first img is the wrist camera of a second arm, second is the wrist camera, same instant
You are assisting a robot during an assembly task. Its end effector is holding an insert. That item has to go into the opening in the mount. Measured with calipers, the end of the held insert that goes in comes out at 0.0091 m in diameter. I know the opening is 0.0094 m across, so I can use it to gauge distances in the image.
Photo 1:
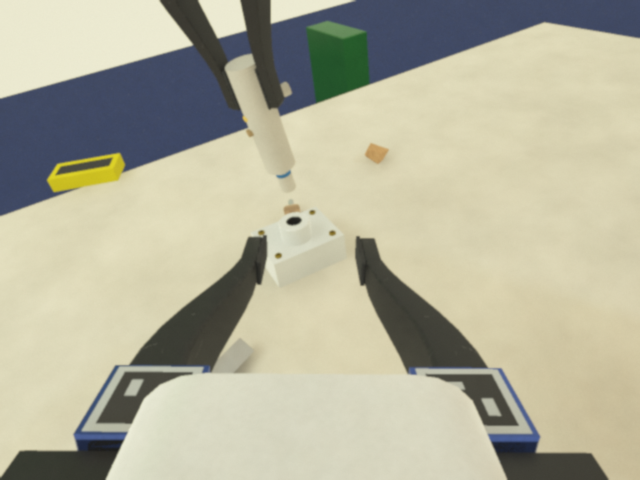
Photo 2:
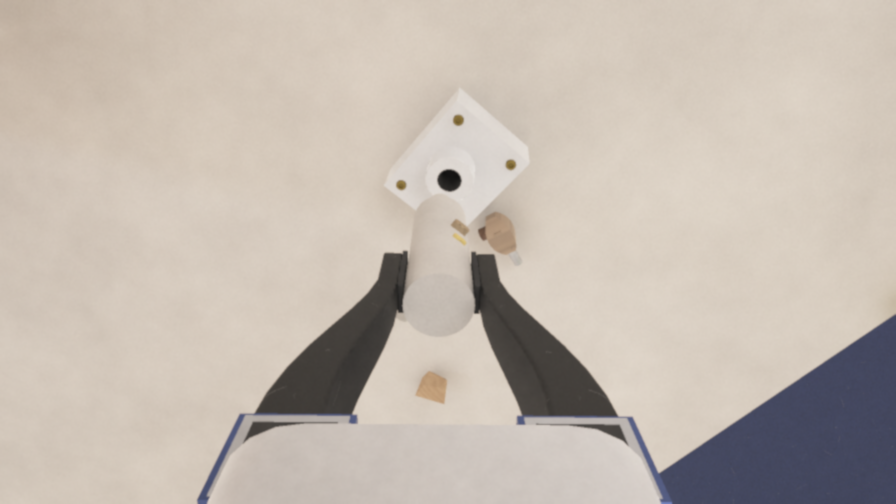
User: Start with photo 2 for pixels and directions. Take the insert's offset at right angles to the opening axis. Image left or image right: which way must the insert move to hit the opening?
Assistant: Image right
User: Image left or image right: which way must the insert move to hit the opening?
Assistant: Image right
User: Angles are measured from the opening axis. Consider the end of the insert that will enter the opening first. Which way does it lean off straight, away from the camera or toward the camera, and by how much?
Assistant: Away from the camera, 8.0°
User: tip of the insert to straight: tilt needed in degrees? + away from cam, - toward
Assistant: -8.0°
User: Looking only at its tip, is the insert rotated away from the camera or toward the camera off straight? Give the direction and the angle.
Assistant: Away from the camera, 8.0°
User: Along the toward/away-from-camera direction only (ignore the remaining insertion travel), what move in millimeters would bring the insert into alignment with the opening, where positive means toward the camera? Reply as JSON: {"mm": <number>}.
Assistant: {"mm": -0.8}
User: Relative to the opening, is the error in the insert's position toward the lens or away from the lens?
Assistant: Toward the lens
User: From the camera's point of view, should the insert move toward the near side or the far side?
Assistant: Toward the far side.
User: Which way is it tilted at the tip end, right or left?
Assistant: left
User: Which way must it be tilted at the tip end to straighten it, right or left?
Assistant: right
